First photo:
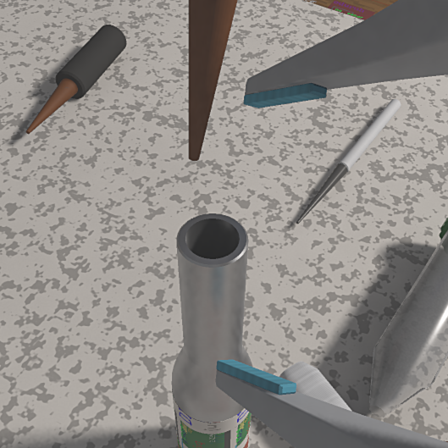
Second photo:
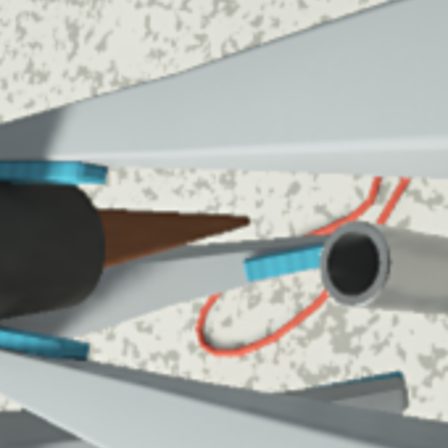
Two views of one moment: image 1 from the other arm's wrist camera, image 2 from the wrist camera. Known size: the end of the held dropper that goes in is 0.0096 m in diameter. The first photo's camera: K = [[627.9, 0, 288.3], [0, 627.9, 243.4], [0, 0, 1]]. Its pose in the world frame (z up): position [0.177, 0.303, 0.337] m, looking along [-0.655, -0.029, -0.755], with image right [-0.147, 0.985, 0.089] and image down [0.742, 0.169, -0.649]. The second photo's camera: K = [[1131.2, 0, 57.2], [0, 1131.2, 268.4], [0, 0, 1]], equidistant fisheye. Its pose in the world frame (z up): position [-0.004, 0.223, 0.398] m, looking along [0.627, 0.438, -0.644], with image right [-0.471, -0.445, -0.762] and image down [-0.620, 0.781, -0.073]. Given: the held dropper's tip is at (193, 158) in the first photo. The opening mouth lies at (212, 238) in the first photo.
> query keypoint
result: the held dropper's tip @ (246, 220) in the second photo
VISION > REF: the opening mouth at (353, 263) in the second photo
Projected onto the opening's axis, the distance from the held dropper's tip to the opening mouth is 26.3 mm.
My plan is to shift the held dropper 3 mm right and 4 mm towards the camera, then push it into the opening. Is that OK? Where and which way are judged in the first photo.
No. That move goes the wrong way. Swing the held dropper's rear end 7 degrees left and 8 degrees towards the camera, pivoting on its leading end. Shift the held dropper 3 mm right and 4 mm away from the camera. Then guide it straight in.

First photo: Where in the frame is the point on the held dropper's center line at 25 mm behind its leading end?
(210, 18)

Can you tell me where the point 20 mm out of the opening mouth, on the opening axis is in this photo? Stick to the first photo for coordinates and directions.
(212, 168)

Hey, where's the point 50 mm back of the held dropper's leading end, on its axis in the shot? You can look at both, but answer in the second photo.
(11, 248)

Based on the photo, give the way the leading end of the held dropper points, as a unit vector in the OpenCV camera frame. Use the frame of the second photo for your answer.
[0.71, -0.10, 0.70]

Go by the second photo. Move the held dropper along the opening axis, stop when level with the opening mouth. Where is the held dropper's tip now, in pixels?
(342, 236)

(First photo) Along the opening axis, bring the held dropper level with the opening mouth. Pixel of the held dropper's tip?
(196, 253)
